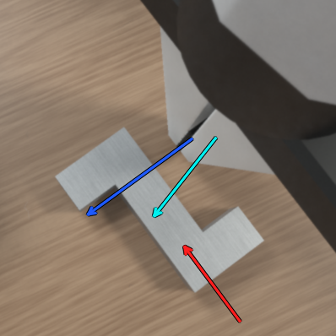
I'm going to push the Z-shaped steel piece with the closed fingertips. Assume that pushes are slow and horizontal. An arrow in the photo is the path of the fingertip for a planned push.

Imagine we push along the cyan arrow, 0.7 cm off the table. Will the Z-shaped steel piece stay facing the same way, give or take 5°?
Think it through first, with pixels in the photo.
The push goes from (215, 138) to (154, 215).
In the photo, it goes mostly down.
The center of mass is at (156, 209).
The push's line passes through the center of mass.
Pushing down, through the center of mass, slides it with almost no turn.
Answer: Yes.
